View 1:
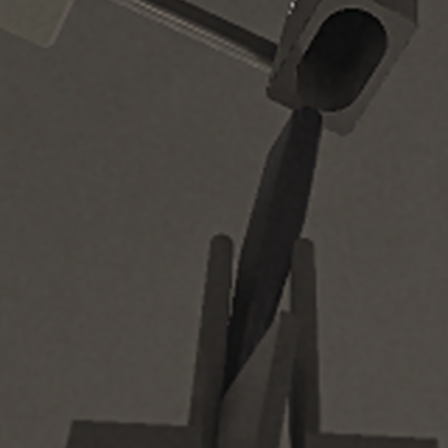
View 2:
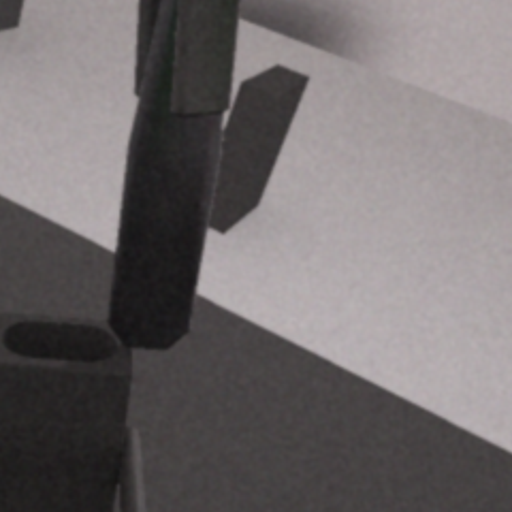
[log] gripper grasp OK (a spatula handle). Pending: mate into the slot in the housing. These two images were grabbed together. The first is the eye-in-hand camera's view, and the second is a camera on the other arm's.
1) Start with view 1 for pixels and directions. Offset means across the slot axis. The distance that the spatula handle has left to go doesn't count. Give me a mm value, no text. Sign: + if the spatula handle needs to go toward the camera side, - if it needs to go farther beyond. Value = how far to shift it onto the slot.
14.1
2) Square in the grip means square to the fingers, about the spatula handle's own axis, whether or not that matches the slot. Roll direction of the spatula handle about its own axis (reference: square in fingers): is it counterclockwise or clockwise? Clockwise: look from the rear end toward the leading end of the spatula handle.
Clockwise
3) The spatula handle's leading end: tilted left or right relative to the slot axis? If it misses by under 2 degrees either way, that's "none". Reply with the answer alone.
none
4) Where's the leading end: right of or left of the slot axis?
Left
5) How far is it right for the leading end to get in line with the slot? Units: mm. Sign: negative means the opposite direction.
5.1
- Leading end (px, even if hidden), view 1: (297, 130)
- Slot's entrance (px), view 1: (340, 61)
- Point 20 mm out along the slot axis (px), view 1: (332, 111)
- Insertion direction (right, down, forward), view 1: [0.14, -0.41, 0.90]
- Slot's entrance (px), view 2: (59, 340)
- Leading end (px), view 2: (145, 343)
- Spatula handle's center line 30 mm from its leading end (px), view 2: (169, 184)
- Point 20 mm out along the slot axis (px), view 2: (67, 238)
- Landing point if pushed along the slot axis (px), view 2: (145, 348)
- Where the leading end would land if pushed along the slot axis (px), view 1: (298, 128)
